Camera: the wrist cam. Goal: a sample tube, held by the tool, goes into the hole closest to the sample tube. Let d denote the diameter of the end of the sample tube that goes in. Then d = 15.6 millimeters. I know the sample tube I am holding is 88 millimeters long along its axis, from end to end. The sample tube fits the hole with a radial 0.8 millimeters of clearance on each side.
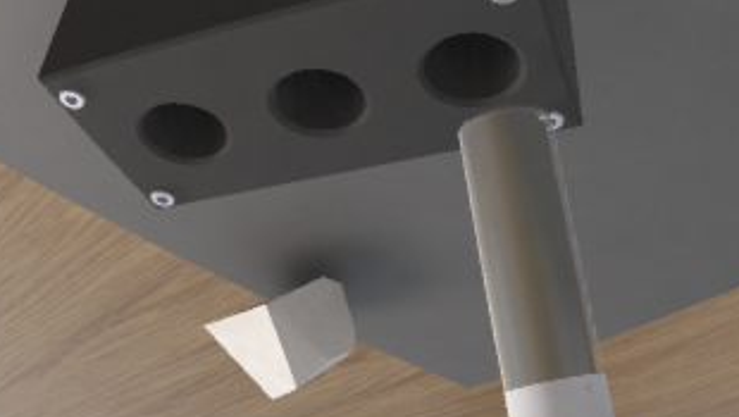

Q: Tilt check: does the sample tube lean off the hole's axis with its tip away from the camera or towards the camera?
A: towards
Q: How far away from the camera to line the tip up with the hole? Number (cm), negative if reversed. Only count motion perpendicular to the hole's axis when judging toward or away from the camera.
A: 0.0
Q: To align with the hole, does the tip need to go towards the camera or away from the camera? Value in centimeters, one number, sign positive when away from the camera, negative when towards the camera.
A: 0.0
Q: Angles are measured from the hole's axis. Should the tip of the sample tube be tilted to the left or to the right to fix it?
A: The tip should be tilted to the right.
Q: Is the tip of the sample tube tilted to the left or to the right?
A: The tip is tilted to the left.
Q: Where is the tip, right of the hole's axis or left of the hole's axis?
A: right
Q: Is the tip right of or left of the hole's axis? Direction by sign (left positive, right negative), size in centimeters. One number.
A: -0.5
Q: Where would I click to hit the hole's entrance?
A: (472, 71)
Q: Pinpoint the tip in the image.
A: (504, 121)
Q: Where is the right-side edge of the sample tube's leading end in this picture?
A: (545, 114)
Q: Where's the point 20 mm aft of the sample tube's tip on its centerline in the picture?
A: (526, 237)
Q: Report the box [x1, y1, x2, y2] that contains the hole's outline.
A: [423, 37, 521, 103]
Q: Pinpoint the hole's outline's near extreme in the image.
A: (470, 37)
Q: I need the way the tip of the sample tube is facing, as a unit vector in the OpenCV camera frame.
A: [-0.19, -0.93, 0.33]
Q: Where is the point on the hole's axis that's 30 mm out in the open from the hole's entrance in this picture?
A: (475, 216)
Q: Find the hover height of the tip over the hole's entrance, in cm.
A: 1.1
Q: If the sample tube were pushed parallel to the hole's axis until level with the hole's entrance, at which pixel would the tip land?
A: (501, 71)
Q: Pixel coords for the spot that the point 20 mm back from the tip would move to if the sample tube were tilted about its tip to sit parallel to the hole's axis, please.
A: (509, 223)
